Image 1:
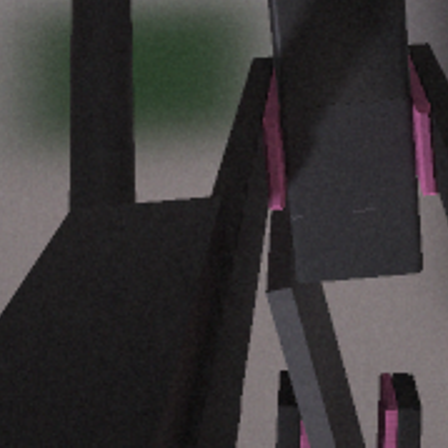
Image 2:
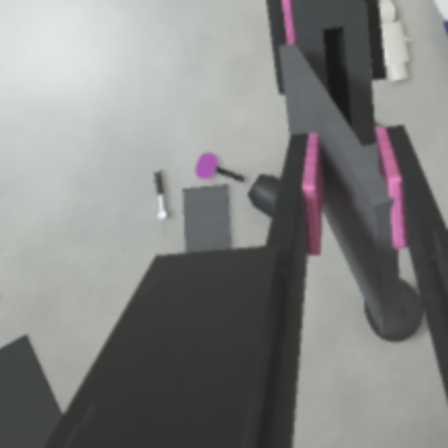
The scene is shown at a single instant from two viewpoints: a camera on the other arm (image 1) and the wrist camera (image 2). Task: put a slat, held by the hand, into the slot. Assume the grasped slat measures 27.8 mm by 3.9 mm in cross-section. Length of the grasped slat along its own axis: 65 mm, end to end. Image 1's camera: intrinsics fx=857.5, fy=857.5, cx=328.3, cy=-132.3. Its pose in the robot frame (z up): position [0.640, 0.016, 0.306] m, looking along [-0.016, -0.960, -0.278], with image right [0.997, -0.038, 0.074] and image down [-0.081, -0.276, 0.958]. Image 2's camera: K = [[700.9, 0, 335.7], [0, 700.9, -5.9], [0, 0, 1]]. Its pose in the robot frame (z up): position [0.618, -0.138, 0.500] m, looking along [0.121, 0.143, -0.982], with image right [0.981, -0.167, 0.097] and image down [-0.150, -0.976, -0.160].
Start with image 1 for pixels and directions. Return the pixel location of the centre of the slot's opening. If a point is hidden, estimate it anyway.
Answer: (353, 191)
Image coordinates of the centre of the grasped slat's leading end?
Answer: (280, 229)
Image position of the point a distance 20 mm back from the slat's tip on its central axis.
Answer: (308, 329)
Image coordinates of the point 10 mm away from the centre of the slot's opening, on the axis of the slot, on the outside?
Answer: (357, 244)
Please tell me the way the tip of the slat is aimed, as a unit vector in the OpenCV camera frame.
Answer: [-0.22, -0.95, -0.23]
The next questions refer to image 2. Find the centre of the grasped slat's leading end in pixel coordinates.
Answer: (292, 94)
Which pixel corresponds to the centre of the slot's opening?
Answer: (337, 79)
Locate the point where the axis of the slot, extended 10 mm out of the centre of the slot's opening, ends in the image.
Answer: (344, 97)
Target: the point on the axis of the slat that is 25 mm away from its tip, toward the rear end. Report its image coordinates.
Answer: (320, 146)
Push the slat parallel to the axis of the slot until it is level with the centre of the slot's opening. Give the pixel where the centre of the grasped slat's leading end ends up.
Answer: (290, 84)
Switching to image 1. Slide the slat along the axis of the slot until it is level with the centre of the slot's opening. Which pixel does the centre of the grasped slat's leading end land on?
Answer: (277, 200)
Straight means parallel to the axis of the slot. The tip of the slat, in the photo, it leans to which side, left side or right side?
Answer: left
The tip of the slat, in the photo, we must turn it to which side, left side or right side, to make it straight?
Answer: right
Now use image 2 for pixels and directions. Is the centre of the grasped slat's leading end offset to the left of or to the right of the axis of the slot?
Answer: Left
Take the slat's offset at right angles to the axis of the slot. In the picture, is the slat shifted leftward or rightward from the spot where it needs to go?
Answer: It's shifted leftward.
